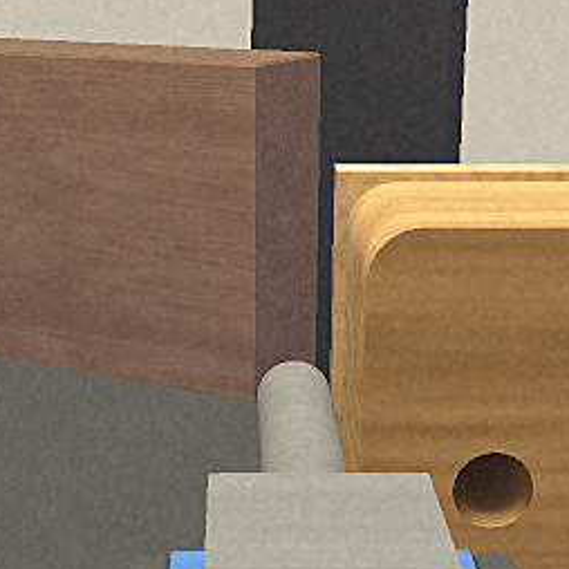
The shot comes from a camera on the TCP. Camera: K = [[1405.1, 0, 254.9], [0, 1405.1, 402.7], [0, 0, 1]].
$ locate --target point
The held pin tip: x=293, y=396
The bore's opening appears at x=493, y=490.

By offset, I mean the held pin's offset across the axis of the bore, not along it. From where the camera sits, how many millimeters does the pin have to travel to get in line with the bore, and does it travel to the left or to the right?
16 mm, to the right

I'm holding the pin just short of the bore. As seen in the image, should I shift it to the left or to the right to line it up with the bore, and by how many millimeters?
To the right, 16 mm

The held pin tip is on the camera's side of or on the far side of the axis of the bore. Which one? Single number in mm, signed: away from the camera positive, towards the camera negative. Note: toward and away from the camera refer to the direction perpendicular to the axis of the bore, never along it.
-17

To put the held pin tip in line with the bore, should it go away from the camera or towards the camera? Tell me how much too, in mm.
away, 17 mm

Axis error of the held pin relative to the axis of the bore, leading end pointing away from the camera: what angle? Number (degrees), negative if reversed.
0

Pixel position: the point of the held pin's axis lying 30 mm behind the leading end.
x=310, y=524

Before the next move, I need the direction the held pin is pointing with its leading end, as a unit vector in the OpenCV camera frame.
[-0.02, -0.32, 0.95]

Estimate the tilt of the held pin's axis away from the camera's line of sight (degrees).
19°

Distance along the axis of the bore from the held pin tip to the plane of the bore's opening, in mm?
3 mm

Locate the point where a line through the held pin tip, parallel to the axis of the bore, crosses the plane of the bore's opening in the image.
x=292, y=385
